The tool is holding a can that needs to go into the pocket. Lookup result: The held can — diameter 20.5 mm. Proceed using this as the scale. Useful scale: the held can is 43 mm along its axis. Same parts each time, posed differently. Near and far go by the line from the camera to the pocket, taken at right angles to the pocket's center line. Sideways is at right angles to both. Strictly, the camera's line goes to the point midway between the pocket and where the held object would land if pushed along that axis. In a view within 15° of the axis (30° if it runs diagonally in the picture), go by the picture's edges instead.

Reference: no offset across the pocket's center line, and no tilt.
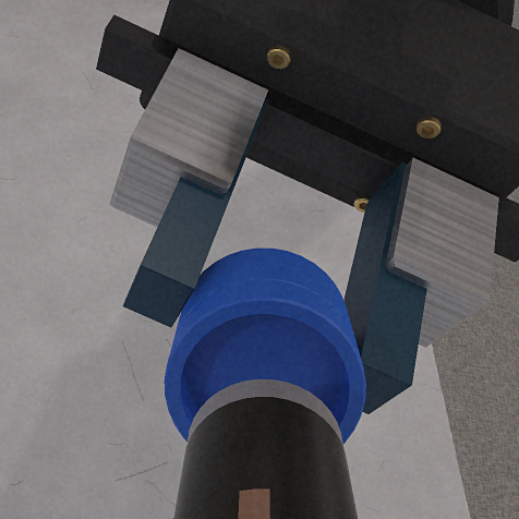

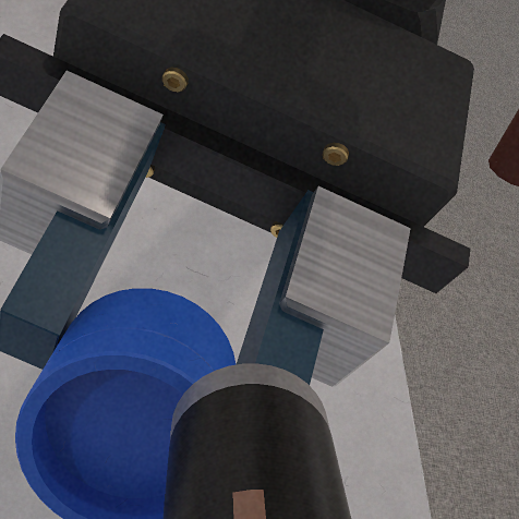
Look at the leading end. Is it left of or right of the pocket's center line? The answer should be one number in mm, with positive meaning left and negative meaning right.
-16.3

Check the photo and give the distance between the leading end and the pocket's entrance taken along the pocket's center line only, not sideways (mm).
1.4 mm

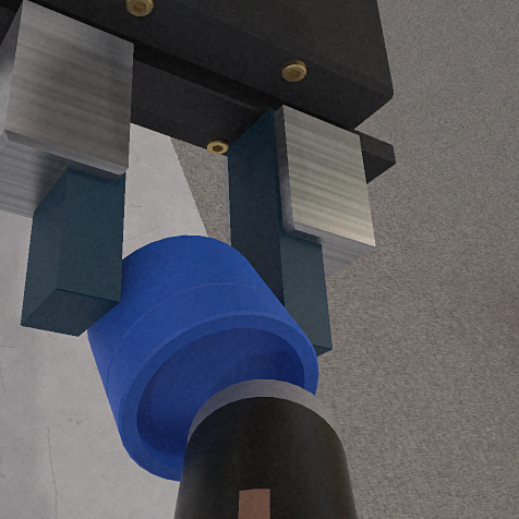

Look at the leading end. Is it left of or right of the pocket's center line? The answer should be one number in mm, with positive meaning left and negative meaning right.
-2.5

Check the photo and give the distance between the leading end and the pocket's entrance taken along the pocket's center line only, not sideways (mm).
8.6 mm

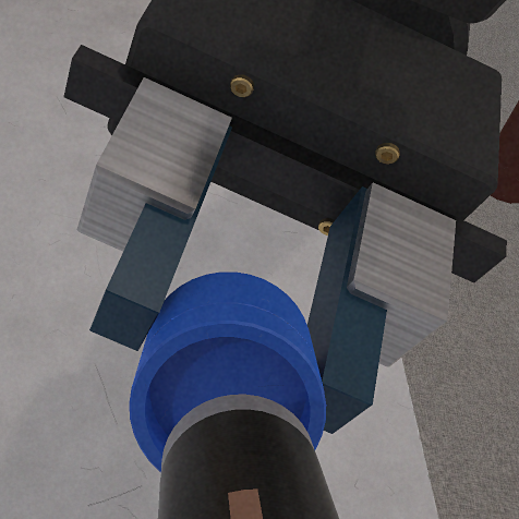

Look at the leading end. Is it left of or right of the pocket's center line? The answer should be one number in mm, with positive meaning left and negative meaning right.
-1.6

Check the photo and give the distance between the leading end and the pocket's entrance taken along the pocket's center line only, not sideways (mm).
14.0 mm

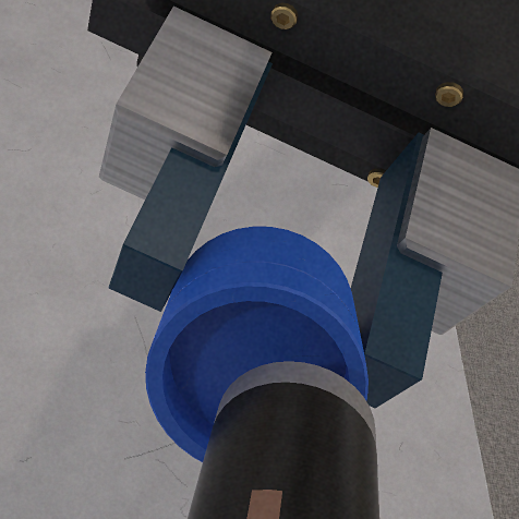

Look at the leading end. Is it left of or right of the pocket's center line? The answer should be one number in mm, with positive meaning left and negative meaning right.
-5.7

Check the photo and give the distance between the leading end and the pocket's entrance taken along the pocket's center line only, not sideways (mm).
3.9 mm

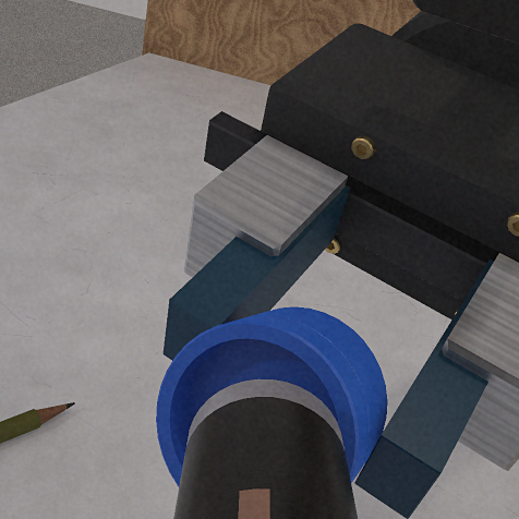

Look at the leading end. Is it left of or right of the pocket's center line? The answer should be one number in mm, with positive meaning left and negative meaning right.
-3.6

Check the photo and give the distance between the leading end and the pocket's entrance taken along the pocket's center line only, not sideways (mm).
4.4 mm

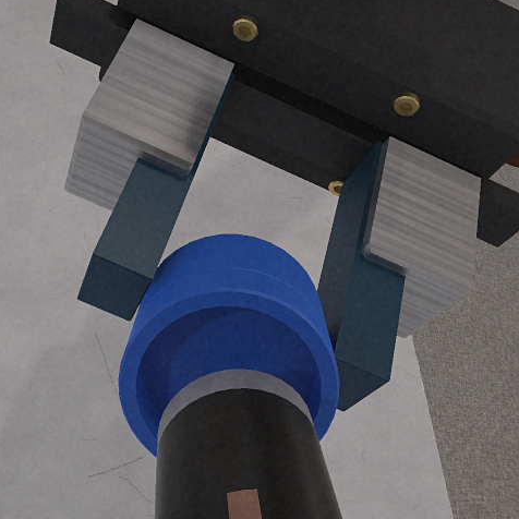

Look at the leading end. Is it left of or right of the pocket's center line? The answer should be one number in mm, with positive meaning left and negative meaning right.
-1.0

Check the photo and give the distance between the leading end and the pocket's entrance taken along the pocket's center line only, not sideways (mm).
4.1 mm

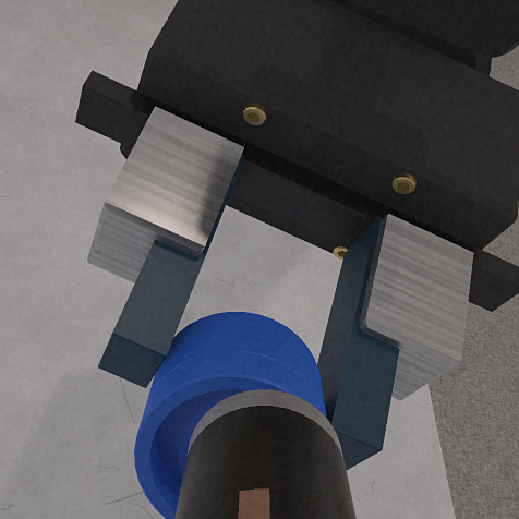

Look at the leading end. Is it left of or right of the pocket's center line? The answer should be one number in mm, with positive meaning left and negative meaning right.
-4.5

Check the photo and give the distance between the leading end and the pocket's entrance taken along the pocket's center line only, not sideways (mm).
10.4 mm
